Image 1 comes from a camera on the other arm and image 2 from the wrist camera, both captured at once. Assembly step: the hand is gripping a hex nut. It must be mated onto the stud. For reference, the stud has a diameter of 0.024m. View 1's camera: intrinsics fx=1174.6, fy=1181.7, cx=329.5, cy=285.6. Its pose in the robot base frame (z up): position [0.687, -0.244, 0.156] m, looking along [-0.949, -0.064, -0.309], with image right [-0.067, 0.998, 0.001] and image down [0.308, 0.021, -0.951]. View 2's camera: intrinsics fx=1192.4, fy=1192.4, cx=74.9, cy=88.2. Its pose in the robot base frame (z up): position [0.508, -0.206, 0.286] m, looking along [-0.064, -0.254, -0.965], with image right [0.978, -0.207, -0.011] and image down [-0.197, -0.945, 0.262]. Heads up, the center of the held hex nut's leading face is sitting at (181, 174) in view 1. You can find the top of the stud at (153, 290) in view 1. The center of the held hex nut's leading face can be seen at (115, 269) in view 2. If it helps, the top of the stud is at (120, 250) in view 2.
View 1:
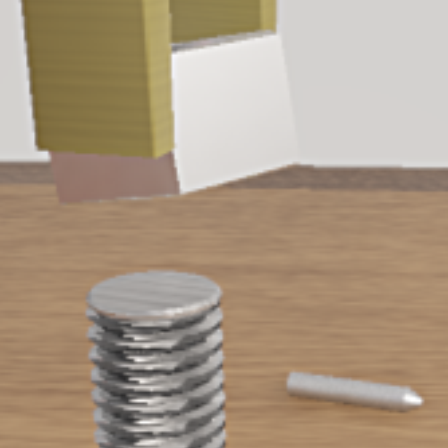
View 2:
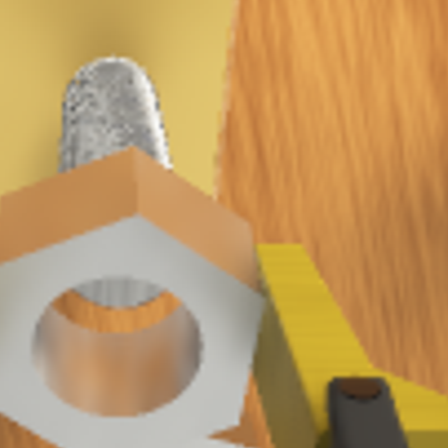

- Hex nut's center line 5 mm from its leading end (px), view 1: (175, 144)
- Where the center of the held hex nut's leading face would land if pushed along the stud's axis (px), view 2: (113, 221)
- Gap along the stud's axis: 20 mm
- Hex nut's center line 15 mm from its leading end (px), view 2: (116, 326)
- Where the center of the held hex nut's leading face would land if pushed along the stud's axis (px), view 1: (185, 290)
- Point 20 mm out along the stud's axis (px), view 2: (123, 299)
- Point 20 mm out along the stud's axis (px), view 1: (148, 175)
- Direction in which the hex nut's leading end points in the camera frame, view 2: [0.02, -0.41, 0.91]
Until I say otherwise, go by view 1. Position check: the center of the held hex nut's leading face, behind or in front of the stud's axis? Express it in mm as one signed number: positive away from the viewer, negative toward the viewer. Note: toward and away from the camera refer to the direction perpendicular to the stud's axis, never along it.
-1
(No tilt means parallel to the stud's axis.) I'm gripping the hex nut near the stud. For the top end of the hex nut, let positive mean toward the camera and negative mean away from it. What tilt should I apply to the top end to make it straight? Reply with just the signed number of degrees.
4
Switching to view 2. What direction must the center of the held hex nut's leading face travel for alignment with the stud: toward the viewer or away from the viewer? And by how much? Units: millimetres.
5 mm away
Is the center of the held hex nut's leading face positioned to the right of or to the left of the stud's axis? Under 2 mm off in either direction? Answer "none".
none
